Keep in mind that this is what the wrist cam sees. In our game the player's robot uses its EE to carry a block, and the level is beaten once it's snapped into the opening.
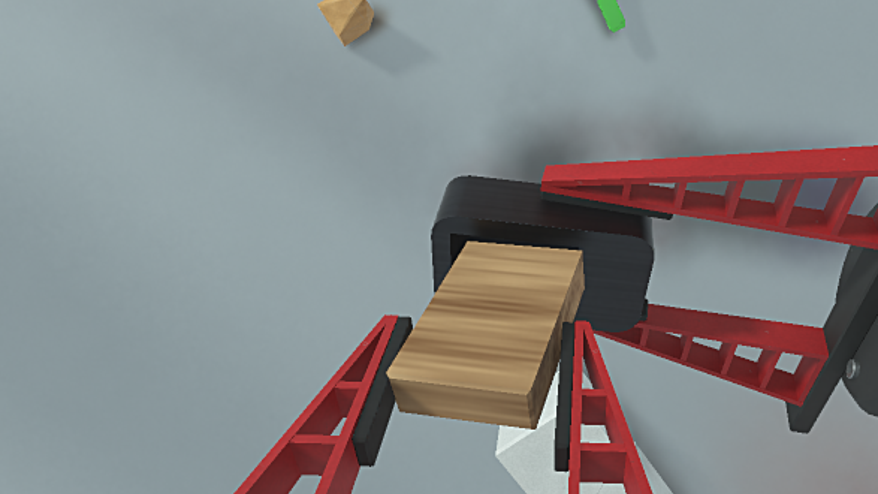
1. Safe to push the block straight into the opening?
Not yet. Tilt the block's rear end 10.6 degrees to the right, pivoting on its tip. Turn it 9.7 degrees clockwise, as seen from its rear end. Move the block 2.9 mm to the left and 4.8 mm further from the camera. Then push it straight in.

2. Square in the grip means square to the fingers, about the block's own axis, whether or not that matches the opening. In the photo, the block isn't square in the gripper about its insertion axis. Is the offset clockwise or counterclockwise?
Counterclockwise

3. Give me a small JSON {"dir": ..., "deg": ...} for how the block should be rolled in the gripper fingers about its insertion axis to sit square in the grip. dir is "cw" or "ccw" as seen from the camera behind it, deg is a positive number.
{"dir": "cw", "deg": 4.5}

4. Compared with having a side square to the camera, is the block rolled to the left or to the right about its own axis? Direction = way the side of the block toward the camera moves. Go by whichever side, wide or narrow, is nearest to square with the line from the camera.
Left

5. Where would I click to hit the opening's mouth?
[513, 262]

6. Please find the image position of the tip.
[527, 263]

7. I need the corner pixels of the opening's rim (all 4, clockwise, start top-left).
[449, 233], [578, 247], [572, 289], [451, 277]

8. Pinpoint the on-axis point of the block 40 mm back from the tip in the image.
[462, 400]

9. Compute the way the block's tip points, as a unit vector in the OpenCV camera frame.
[0.19, -0.62, 0.76]

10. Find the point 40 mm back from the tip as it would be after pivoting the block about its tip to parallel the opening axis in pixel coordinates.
[504, 413]

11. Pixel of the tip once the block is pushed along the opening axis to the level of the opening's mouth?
[529, 248]
